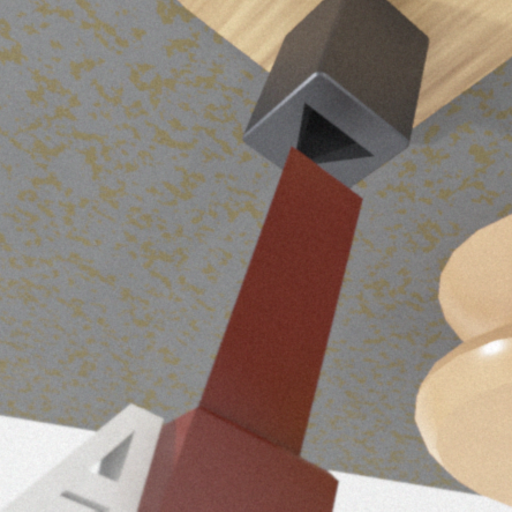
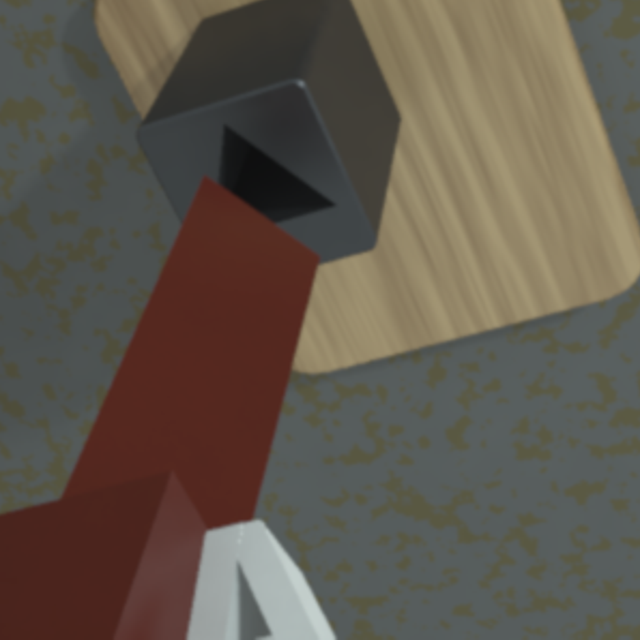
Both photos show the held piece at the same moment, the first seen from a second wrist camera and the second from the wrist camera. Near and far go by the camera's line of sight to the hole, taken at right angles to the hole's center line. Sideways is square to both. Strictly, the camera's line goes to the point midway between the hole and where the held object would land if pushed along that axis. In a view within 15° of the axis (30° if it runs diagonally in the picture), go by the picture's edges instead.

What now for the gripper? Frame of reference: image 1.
It's lined up and straight, so slide it straight in.
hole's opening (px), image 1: (324, 142)
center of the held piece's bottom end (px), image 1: (311, 184)
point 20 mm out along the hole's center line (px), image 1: (301, 217)
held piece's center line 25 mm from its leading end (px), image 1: (277, 293)
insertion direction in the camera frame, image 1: [0.12, -0.71, 0.69]
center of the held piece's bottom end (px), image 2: (239, 242)
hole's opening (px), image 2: (257, 191)
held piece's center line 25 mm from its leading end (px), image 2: (191, 374)
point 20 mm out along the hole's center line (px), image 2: (224, 280)
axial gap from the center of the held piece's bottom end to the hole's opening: 11.7 mm
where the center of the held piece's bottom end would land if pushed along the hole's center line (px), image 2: (257, 192)
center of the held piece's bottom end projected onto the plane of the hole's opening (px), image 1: (324, 142)
